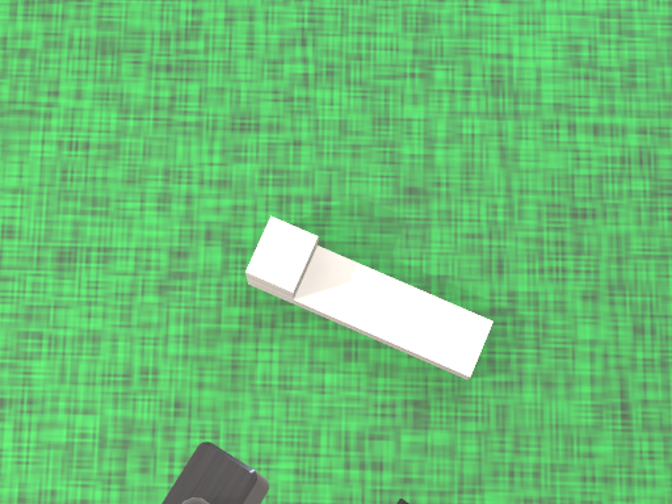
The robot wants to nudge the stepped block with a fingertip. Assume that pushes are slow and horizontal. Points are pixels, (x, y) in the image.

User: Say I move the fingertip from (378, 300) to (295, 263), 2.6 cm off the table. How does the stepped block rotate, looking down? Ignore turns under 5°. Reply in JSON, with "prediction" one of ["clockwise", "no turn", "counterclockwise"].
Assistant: {"prediction": "no turn"}
